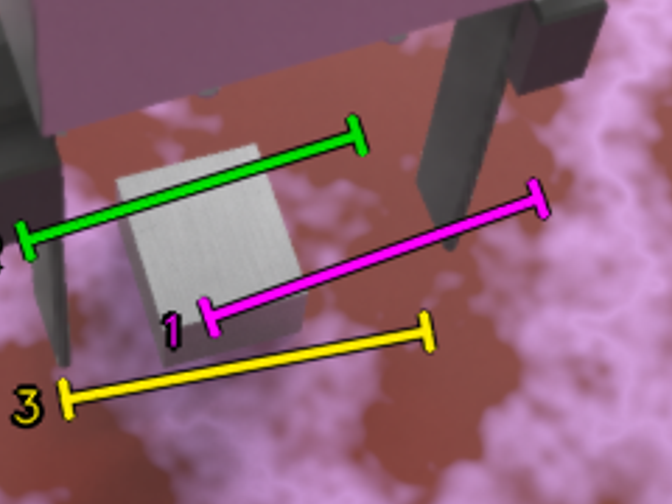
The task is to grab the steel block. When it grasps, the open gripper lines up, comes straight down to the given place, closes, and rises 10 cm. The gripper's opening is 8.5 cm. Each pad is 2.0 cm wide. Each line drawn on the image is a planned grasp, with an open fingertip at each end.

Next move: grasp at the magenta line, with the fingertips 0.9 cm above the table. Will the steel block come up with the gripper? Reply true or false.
false
